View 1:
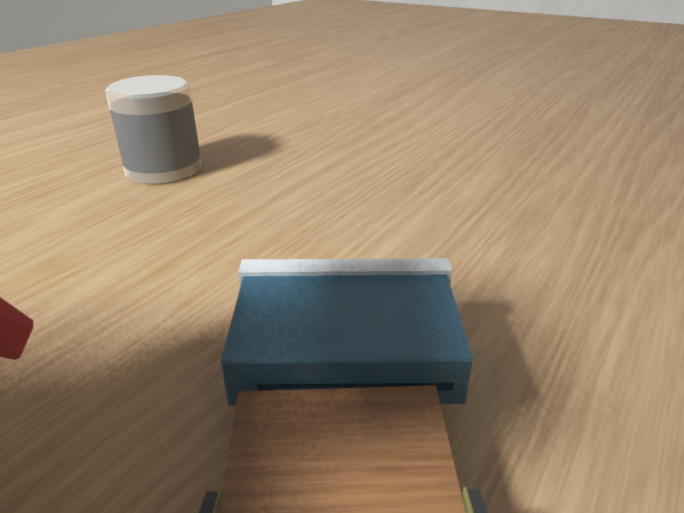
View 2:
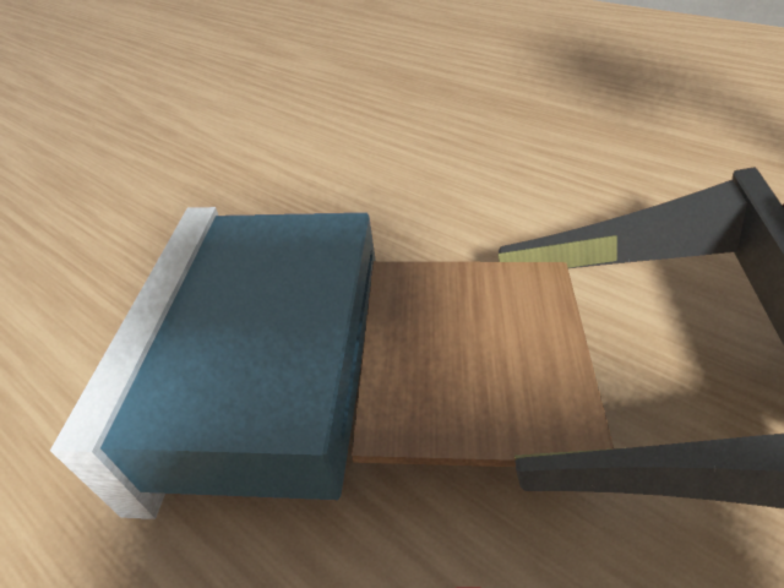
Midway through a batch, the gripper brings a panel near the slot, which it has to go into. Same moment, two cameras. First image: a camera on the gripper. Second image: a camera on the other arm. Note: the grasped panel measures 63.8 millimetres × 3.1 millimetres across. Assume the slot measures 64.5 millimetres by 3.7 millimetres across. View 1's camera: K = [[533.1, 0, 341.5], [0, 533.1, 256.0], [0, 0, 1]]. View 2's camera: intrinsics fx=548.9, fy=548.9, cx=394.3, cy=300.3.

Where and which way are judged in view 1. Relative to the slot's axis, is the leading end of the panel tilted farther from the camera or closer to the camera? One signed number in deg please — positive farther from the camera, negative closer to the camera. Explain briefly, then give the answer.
Leading end at (337, 391)
30 mm back along its center line: (340, 474)
If it were straight, that would be at (337, 471)
The difference has a component of 3.3 px farther from the camera
At about 2.27 px/mm, that's 3.3 / 2.27 = 1.5 mm
Its rear end leans asin(1.5 / 30) = 3° that way, so its leading end points closer to the camera
Answer: -3

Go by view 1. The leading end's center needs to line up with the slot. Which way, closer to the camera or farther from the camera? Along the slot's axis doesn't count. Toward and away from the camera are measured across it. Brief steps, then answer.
View 1: leading end at (337, 391), slot at (355, 387)
View 2: leading end at (364, 347), slot at (359, 331)
Let g be the gap along the axis, d the offset away from view 1's camera, and s the offset to the right in view 1
s ≈ -5.9 mm
In view 1 it looks 1.0 mm out along the axis: 0.72 g + 0.7 d + 0.02 s = 1.0
In view 2 it looks 1.3 mm out along the axis: 0.98 g + 0.13 d + 0.11 s = 1.3
Solving: g = 2.1 mm, d = -0.5 mm
Answer: farther

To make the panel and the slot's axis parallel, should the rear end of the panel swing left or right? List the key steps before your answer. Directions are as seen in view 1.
Leading end at (337, 391)
30 mm back along its center line: (340, 474)
If it were straight, that would be at (337, 471)
The difference has a component of 3.2 px right
At about 3.59 px/mm, that's 3.2 / 3.59 = 0.9 mm
Its rear end leans asin(0.9 / 30) = 2° that way, so its leading end points left
Answer: left

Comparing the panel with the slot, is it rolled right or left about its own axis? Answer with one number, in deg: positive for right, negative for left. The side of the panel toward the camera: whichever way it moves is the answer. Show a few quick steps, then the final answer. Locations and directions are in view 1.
Across its leading end, its midline runs from (238, 394) to (435, 388)
Matched to the slot, that would run from (238, 394) to (435, 388)
So it's rolled about 0°
Answer: 0
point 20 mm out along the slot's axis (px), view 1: (357, 437)
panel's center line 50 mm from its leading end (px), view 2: (558, 349)
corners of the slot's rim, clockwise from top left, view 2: (371, 248), (372, 257), (343, 442), (340, 433)
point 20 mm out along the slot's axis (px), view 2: (433, 331)
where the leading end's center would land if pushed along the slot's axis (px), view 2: (356, 347)
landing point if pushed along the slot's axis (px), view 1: (337, 386)
